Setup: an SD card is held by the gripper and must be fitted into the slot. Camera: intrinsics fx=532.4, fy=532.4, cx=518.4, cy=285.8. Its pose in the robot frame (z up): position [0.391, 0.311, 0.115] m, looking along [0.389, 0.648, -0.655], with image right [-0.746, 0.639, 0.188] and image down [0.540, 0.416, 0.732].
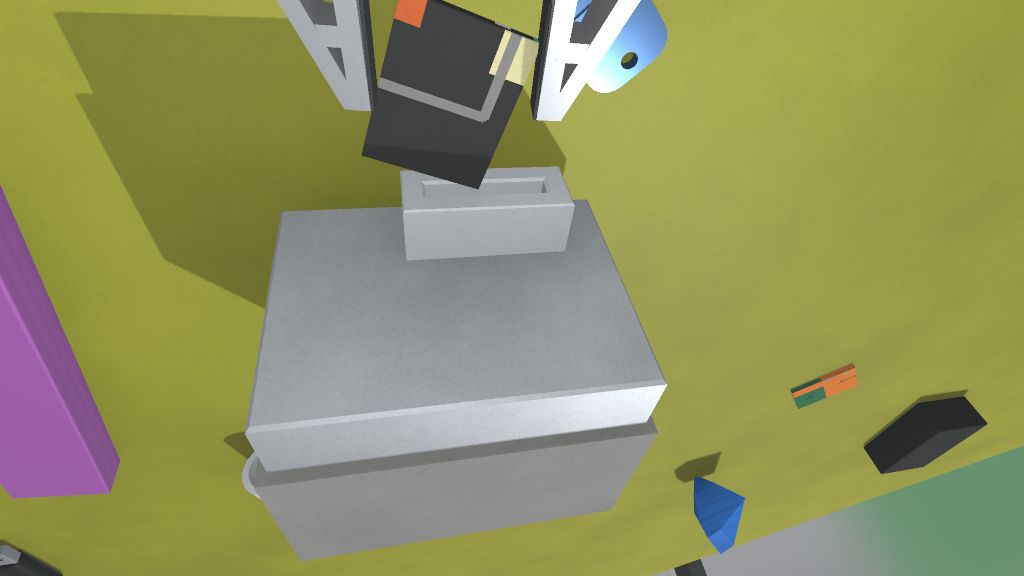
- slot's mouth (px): x=486, y=186
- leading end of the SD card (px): x=422, y=170
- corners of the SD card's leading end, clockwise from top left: x=362, y=150, x=477, y=184, x=478, y=190, x=361, y=156
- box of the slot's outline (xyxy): [424, 178, 547, 195]
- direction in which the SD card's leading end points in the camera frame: [-0.39, 0.65, 0.65]
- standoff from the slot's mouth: 5 mm
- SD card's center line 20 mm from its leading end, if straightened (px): x=418, y=75
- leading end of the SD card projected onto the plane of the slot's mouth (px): x=422, y=191

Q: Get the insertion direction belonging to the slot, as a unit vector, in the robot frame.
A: [0.72, 0.69, 0.00]

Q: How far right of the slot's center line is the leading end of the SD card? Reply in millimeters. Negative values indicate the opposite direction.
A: -13

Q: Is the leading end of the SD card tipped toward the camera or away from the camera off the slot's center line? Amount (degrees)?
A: toward, 1°

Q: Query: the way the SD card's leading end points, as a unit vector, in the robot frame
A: [0.89, 0.45, -0.02]

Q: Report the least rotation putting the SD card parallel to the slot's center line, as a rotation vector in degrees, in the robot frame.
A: [1, -1, 17]

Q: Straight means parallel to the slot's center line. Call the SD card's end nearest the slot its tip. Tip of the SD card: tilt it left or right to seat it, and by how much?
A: Right by 17°

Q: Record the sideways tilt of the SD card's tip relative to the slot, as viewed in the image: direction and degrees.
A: Left, 17°

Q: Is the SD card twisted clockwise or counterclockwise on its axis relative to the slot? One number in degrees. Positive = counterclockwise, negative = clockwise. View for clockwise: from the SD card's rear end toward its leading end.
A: -7

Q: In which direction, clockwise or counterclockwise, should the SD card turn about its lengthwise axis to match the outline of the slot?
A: counterclockwise

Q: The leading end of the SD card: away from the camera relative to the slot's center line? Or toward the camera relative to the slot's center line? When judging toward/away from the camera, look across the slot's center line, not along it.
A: toward

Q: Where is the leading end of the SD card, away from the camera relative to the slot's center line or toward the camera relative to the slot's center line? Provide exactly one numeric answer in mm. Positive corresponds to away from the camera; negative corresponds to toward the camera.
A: -2
